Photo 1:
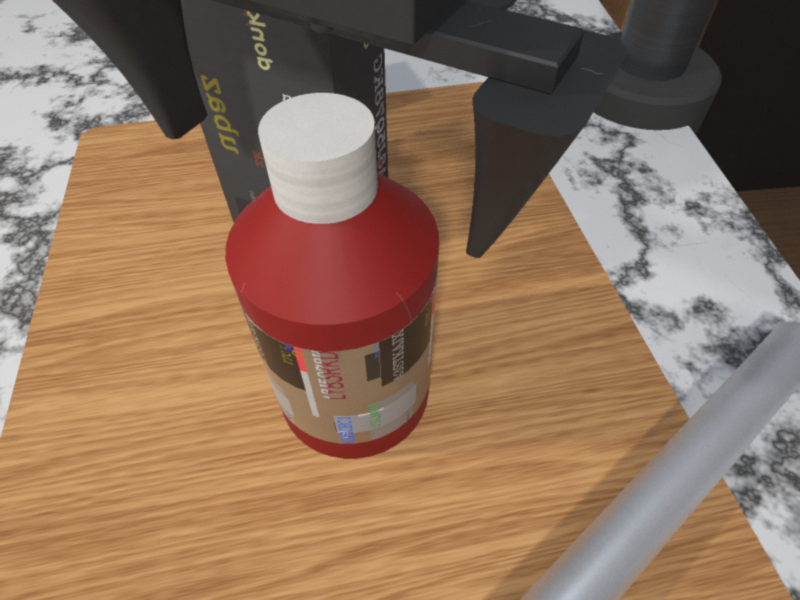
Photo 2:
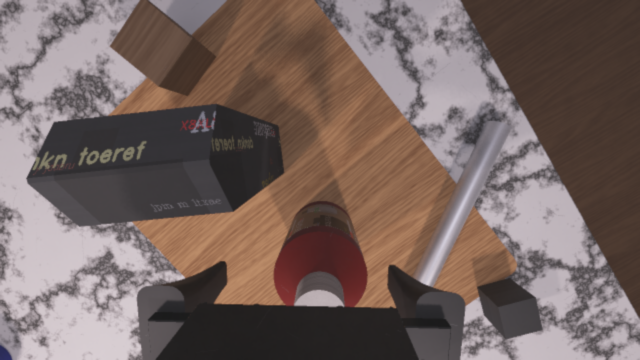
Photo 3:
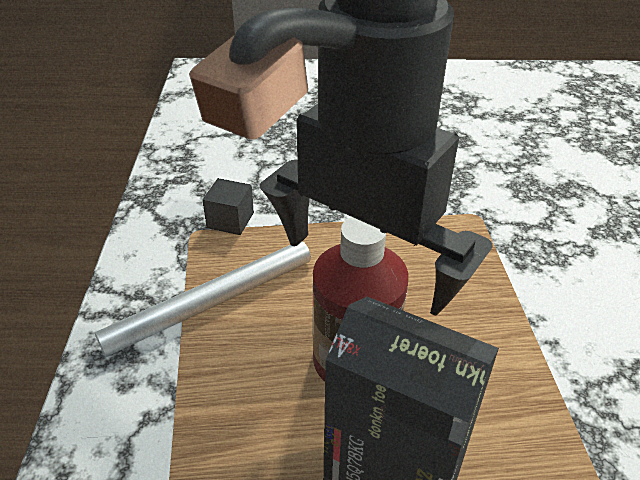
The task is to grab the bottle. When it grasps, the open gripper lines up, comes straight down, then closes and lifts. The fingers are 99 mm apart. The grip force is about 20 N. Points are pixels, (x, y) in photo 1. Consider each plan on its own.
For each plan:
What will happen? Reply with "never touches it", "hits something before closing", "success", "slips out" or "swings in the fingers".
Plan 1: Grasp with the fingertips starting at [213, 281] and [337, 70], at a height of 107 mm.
hits something before closing
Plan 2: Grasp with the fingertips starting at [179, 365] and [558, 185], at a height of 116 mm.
never touches it
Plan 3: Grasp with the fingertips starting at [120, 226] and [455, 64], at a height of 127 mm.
success
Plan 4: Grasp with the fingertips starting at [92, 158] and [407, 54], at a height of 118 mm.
never touches it
